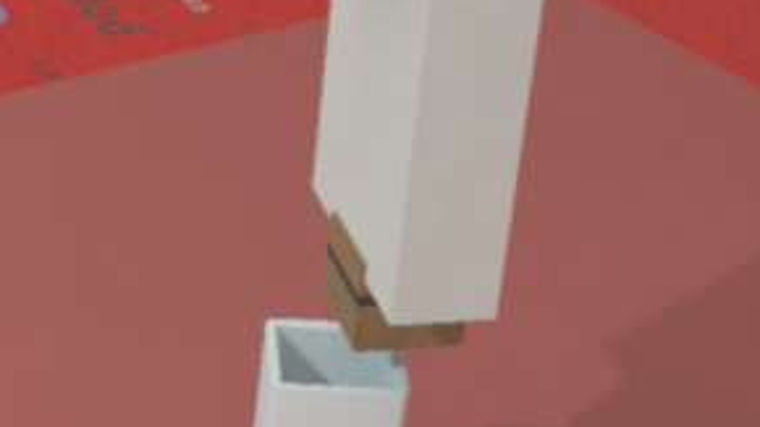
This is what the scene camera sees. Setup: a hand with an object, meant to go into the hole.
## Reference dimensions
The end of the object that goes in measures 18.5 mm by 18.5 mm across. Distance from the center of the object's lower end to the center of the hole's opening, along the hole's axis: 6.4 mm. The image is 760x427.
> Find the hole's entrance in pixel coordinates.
(335, 355)

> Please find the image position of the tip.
(391, 321)

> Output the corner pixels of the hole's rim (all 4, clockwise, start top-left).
(276, 324), (388, 330), (397, 388), (281, 382)

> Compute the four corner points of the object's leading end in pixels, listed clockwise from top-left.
(325, 298), (427, 292), (459, 345), (353, 352)

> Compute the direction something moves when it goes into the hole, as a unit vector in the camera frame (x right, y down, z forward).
[0.02, 0.84, 0.54]

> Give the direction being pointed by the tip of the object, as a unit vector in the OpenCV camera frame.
[0.03, 0.84, 0.54]

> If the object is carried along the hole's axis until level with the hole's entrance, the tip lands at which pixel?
(386, 354)

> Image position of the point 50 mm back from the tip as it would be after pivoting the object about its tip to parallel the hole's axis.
(429, 49)

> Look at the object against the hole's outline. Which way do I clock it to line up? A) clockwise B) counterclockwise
A

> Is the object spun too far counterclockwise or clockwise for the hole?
Counterclockwise

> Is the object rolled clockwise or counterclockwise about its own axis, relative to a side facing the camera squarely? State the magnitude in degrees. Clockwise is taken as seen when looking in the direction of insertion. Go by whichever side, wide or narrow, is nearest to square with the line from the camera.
Counterclockwise, 20 degrees

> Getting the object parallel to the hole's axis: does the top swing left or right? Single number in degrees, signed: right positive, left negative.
1

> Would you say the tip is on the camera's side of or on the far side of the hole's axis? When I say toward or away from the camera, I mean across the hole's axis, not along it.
Far side

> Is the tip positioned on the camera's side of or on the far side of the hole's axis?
Far side
